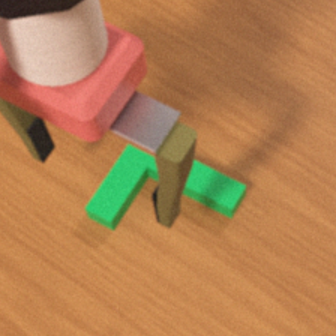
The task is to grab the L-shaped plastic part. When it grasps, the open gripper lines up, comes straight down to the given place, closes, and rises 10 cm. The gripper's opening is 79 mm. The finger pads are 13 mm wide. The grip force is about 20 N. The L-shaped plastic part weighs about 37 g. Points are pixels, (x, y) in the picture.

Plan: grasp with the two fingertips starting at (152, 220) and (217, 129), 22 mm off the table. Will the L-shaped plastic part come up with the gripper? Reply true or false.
false
